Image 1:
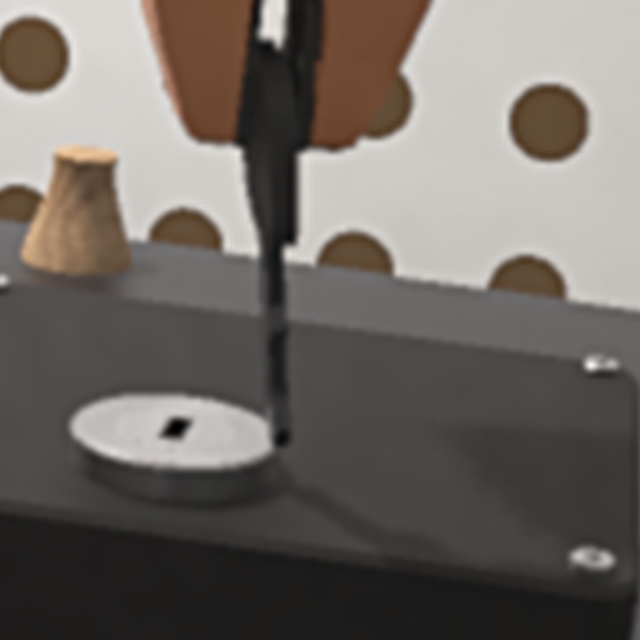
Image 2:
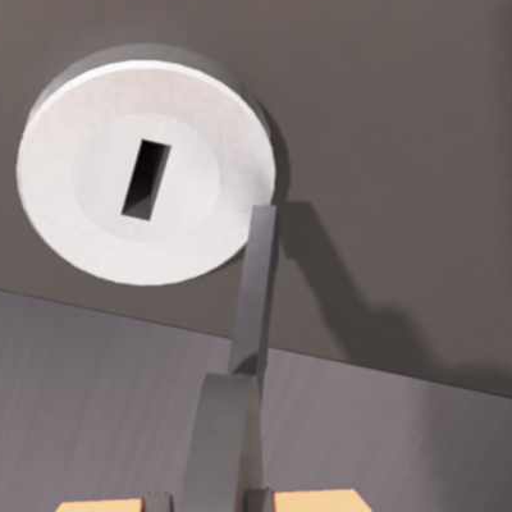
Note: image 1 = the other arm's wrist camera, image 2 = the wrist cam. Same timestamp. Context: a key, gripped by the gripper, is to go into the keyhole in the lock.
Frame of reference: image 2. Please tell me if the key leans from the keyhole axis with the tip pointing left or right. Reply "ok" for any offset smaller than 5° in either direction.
right

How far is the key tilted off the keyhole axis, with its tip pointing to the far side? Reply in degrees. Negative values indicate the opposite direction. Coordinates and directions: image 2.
-6

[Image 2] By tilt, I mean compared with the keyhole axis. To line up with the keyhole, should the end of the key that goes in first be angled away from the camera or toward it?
away

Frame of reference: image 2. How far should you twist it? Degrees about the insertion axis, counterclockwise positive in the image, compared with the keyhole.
-18

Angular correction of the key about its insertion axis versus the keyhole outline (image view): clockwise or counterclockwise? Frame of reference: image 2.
clockwise

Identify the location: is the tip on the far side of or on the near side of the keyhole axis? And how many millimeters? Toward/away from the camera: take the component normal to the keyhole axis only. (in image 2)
far side, 4.2 mm

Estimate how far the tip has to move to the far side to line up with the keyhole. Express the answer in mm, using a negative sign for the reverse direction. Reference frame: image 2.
-4.2

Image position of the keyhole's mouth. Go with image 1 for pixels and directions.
(176, 428)

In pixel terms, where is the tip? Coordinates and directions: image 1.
(279, 442)

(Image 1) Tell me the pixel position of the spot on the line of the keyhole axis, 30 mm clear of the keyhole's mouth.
(200, 172)

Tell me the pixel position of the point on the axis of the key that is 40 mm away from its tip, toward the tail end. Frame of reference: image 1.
(267, 104)

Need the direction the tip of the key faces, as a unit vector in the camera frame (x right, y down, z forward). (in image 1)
[0.02, 0.93, 0.36]

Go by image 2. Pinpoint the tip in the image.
(268, 218)

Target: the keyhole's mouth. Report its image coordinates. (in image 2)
(145, 180)

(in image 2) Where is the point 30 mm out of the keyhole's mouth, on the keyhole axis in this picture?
(129, 410)

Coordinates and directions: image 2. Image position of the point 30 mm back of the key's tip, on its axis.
(233, 488)

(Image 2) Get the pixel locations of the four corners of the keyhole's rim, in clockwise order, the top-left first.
(141, 137), (172, 145), (150, 221), (120, 214)

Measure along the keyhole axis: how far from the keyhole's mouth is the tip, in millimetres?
0.4 mm

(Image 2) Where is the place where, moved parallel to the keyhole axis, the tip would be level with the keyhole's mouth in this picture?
(268, 215)

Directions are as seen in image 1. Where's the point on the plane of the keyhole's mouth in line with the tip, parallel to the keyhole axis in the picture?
(278, 445)
